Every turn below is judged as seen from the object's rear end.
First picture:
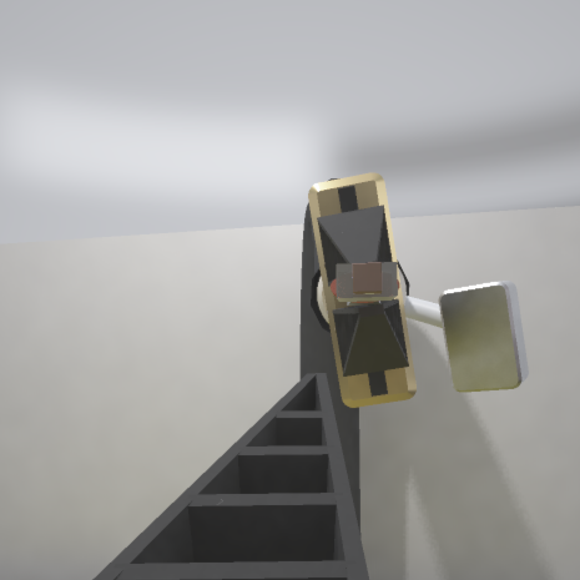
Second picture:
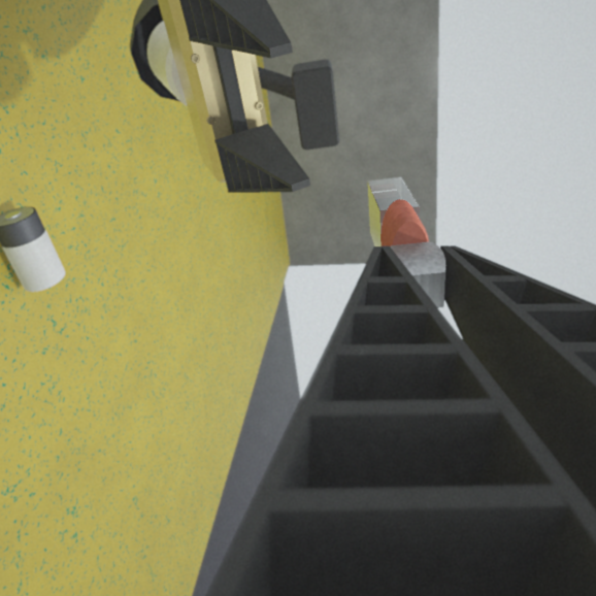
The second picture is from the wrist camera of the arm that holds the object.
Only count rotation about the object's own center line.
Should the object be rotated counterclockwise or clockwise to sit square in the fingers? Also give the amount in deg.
clockwise, 8°
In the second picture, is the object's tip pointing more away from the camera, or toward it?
away
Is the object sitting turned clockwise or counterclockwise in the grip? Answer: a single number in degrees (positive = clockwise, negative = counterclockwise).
-8
